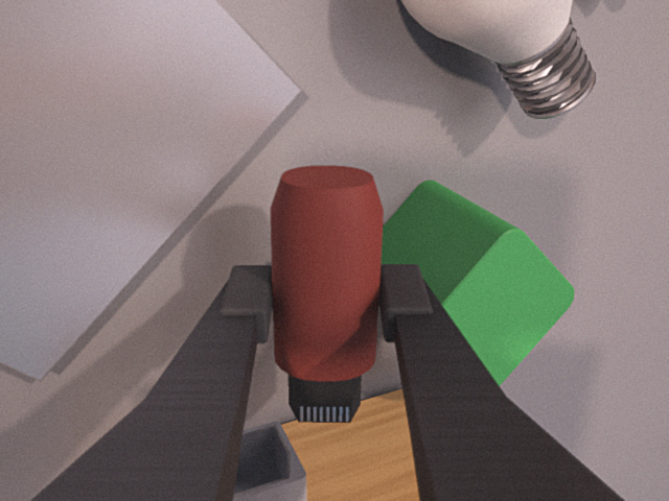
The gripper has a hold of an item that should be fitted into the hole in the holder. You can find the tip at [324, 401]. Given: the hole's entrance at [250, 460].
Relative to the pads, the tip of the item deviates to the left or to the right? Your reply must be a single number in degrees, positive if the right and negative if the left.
-1

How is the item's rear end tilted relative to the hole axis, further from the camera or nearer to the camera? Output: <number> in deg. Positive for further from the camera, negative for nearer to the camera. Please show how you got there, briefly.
Tip at [324, 401]
30 mm back along its center line: [326, 270]
If it were straight, that would be at [323, 273]
The difference has a component of 3.4 px further from the camera
At about 2.56 px/mm, that's 3.4 / 2.56 = 1.3 mm
Its rear end leans asin(1.3 / 30) = 2° that way, so its tip points nearer to the camera
=> +2

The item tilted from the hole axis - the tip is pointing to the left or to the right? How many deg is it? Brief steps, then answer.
Tip at [324, 401]
30 mm back along its center line: [326, 270]
If it were straight, that would be at [323, 273]
The difference has a component of 3.3 px to the right
At about 5.37 px/mm, that's 3.3 / 5.37 = 0.6 mm
Its rear end leans asin(0.6 / 30) = 1° that way, so its tip points to the left
=> left, 1°

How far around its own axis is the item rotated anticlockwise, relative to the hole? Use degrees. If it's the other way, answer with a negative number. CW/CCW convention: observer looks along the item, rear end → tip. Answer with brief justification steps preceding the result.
Across its tip, its midline runs from [288, 401] to [360, 401]
Matched to the hole, that would run from [291, 409] to [356, 392]
So it's rolled about 23° clockwise
=> -23

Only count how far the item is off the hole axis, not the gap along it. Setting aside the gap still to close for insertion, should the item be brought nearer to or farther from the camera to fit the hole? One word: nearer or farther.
nearer

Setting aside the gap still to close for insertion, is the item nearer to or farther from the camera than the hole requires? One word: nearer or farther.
farther
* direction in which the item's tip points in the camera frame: [-0.01, 0.92, 0.40]
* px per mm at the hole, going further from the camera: 3.7
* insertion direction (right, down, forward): [0.00, 0.90, 0.44]
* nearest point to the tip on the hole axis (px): [247, 424]
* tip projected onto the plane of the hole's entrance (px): [324, 435]
